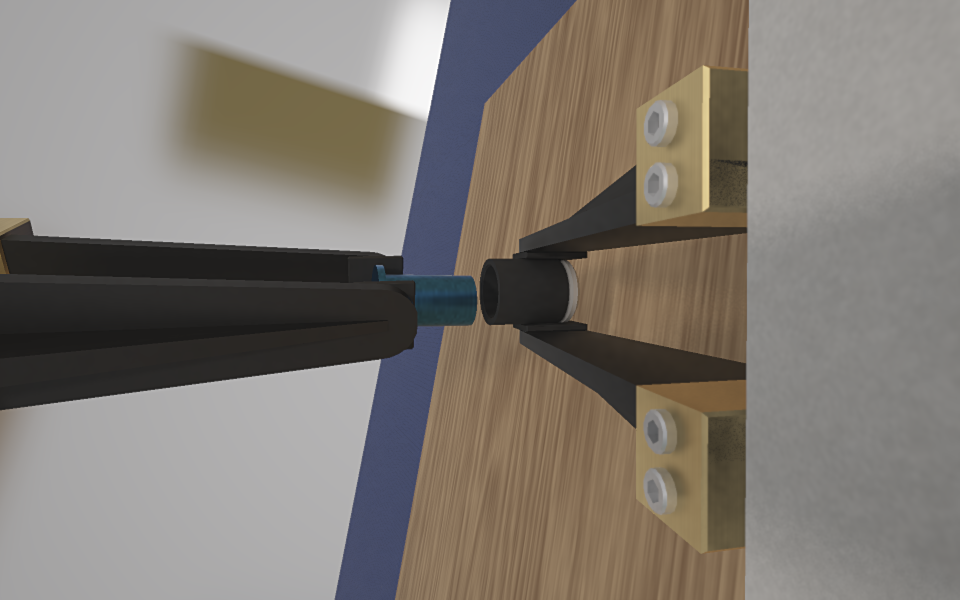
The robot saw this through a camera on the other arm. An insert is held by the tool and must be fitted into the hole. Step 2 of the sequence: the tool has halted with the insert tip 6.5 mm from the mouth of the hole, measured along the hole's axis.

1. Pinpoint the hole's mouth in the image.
(489, 292)
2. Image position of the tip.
(469, 300)
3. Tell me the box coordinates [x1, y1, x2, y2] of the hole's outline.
[481, 266, 497, 317]
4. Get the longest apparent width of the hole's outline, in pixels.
52
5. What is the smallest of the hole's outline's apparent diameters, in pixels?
16
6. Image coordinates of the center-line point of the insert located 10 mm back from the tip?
(438, 300)
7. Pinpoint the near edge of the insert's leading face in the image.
(477, 300)
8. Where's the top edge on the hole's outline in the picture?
(488, 266)
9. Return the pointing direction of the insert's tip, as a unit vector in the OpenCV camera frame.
[0.95, 0.00, 0.33]
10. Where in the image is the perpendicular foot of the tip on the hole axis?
(469, 292)
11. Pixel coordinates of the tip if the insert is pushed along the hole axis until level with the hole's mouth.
(489, 300)
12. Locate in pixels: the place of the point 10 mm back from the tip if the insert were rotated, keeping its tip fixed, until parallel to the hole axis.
(437, 301)
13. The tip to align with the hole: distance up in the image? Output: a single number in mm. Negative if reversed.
2.6
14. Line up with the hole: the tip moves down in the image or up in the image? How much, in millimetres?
2.6 mm up
